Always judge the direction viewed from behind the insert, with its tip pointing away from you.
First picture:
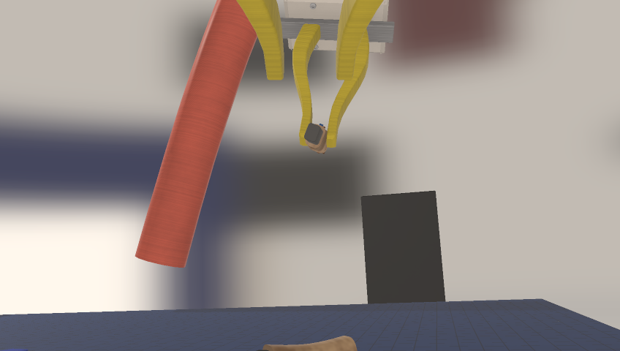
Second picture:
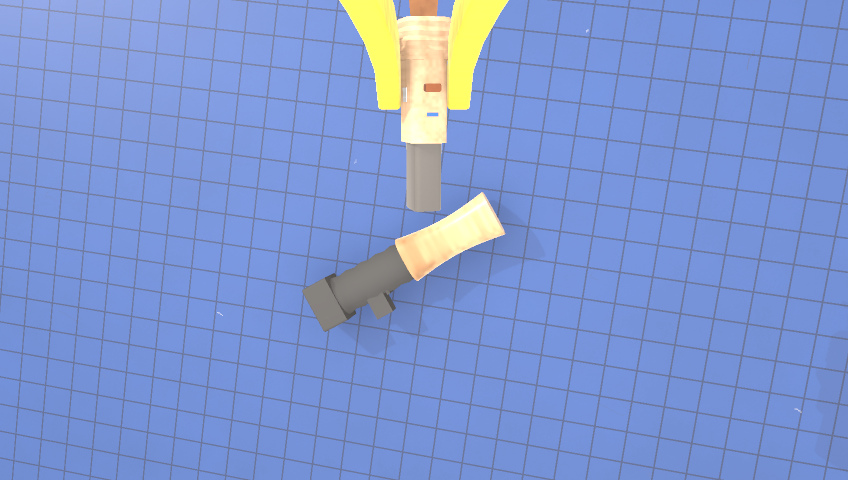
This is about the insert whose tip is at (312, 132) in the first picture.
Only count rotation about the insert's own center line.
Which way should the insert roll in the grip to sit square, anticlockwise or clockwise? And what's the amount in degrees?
Clockwise, 17°
